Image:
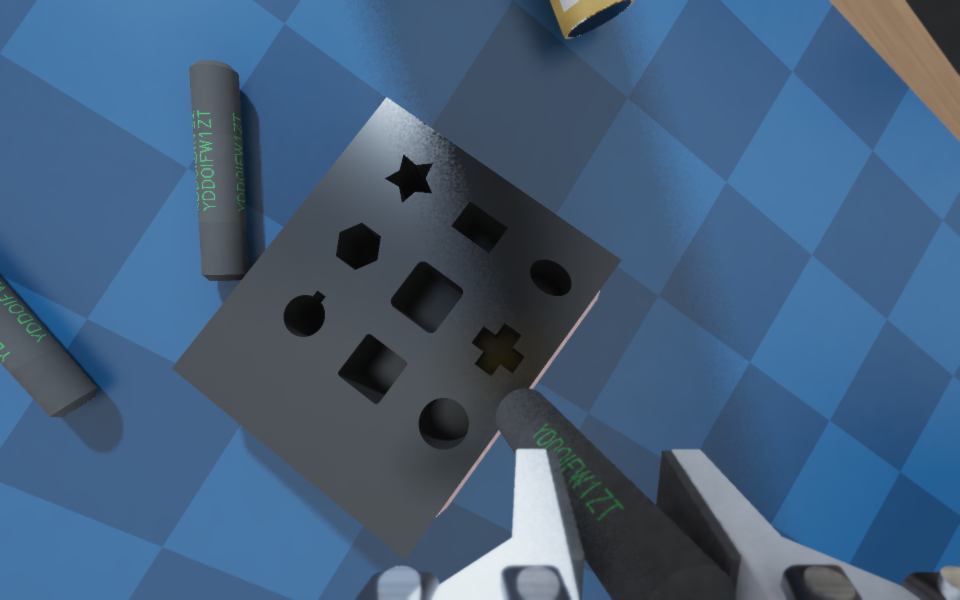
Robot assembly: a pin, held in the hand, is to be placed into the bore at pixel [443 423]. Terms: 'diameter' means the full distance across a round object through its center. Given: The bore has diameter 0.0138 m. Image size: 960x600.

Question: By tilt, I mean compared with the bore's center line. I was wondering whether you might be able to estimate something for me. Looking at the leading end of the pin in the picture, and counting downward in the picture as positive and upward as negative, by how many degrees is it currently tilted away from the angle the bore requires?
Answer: -17°
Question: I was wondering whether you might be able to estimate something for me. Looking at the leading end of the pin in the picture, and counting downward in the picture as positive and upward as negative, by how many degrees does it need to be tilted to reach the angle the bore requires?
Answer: +17°
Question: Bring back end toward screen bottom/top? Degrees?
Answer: Toward screen top, 17°
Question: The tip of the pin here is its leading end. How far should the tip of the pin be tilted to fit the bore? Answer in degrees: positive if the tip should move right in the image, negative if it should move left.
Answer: +17°
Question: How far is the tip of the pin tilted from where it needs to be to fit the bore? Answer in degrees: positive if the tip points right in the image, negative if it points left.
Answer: -17°
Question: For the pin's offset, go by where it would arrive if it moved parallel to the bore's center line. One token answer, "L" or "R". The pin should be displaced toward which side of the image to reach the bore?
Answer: L
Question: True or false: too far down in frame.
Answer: False
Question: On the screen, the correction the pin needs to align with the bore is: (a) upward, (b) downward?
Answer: (b) downward
